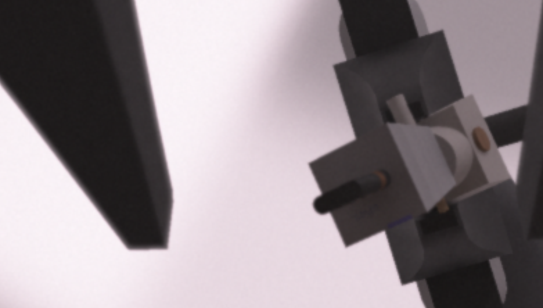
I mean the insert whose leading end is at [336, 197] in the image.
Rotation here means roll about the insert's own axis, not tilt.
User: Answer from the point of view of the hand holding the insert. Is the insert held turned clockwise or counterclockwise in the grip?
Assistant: Clockwise
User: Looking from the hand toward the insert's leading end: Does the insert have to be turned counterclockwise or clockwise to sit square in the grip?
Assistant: Counterclockwise
